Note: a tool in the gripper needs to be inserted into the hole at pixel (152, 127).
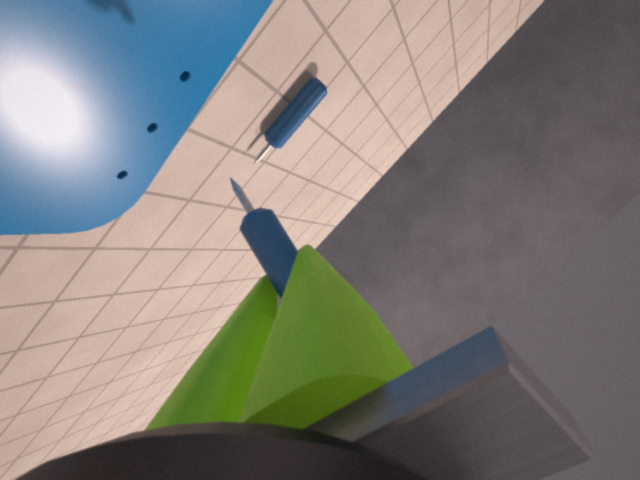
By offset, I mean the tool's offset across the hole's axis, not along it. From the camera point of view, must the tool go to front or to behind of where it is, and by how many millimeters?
To behind, 3.2 mm

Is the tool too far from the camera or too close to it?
Too close to the camera, by 3.2 mm.

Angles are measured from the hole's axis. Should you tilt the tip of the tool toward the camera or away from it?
away

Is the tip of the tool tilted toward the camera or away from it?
toward

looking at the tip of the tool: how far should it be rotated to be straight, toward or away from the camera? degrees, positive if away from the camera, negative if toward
+5°

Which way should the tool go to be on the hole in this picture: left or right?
left

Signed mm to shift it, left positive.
7.1 mm

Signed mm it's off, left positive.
-7.1 mm

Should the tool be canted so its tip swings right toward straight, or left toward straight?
Left

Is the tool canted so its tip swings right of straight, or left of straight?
Right

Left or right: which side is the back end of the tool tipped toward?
Left
